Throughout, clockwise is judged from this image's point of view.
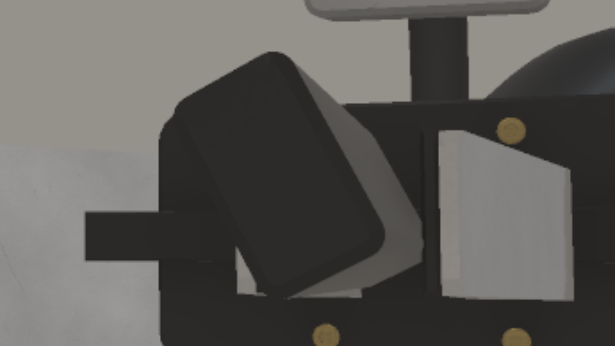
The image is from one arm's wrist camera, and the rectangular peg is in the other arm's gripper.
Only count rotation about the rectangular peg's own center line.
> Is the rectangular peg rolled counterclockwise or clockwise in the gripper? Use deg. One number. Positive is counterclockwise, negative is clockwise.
+27
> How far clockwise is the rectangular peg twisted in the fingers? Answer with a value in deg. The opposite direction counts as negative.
-27
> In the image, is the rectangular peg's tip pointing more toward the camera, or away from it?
Toward
